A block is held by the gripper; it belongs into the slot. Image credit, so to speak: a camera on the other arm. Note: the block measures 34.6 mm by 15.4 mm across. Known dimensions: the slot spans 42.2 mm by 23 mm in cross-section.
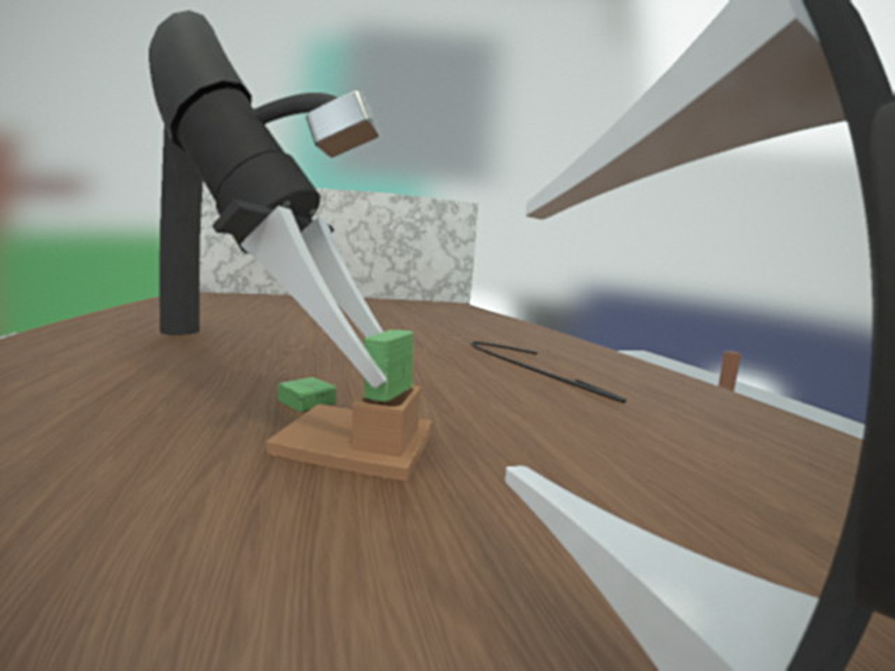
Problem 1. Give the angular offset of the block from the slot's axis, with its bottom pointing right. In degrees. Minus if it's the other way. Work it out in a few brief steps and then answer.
Bottom at (389, 392)
30 mm back along its center line: (389, 341)
If it were straight, that would be at (391, 341)
The difference has a component of 2.1 px left
At about 1.76 px/mm, that's 2.1 / 1.76 = 1.2 mm
Its upper end leans asin(1.2 / 30) = 2° that way, so its bottom points right
Final answer: 2

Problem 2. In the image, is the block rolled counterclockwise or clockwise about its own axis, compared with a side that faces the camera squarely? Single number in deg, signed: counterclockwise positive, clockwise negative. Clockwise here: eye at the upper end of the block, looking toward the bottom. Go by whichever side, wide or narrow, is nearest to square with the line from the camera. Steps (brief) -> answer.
Across its bottom, its midline runs from (378, 390) to (400, 393)
Square to the camera, that would run from (377, 392) to (401, 392)
So it's rolled about 28° clockwise
Final answer: -28

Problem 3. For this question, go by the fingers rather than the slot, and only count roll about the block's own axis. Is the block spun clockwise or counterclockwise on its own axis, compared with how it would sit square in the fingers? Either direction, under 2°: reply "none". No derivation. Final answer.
Clockwise

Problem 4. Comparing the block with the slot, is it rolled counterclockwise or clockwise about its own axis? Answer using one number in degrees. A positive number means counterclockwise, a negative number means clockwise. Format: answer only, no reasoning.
-12

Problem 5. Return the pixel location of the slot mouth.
(389, 394)

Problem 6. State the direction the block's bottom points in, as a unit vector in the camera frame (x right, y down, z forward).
[-0.04, 0.98, 0.17]

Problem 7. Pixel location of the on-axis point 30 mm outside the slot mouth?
(391, 344)

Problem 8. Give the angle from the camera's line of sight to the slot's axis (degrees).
72

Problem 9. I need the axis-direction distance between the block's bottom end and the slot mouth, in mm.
2.2

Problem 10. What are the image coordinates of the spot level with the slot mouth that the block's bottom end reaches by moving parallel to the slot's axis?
(389, 395)
